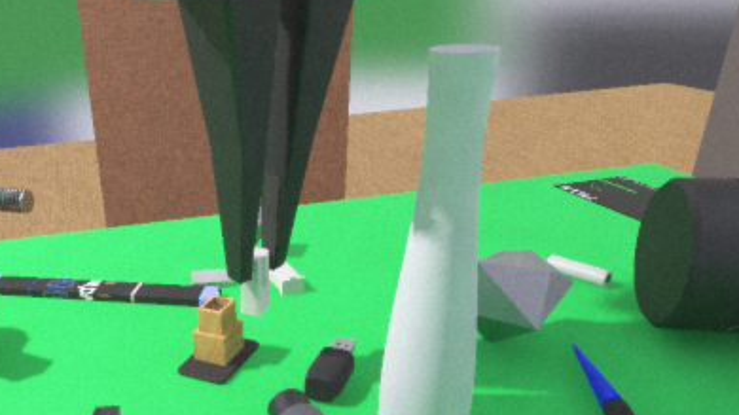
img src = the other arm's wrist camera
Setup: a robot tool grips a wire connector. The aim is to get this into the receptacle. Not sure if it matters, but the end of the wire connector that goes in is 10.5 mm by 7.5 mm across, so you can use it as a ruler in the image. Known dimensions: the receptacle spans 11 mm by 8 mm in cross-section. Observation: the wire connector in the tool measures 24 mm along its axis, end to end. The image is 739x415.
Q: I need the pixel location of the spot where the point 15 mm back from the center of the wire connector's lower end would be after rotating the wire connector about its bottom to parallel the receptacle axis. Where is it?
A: (254,275)
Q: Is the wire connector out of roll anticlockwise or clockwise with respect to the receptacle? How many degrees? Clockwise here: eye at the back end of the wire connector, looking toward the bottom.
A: Unclear from this view: somewhere between 7.0 degrees clockwise and 26.0 degrees anticlockwise. A closer look or another angle would help.
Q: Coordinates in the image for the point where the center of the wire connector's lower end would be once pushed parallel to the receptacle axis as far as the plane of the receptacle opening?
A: (255,313)
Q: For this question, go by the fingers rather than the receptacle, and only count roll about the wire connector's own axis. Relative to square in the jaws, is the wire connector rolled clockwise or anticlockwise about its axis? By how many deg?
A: Hard to tell from this view: somewhere between 0.0 degrees and 33.0 degrees anticlockwise. I'd look again from closer, or from another side.
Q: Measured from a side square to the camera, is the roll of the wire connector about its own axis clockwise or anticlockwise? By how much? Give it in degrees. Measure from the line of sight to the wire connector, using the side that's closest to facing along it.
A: Can't tell exactly from this view: probably between 40.0 degrees clockwise and 6.0 degrees clockwise. A closer look or another angle would help.
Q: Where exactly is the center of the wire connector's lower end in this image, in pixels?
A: (255,310)
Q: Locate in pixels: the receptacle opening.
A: (216,303)
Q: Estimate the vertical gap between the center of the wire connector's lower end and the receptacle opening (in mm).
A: 1.5
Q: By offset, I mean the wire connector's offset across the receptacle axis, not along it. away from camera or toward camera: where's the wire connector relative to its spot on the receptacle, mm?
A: toward camera, 9.8 mm
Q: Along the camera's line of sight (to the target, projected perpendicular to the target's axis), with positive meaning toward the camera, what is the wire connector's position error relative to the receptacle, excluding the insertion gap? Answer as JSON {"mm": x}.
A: {"mm": 9.8}
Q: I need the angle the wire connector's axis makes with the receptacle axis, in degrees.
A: 0.0
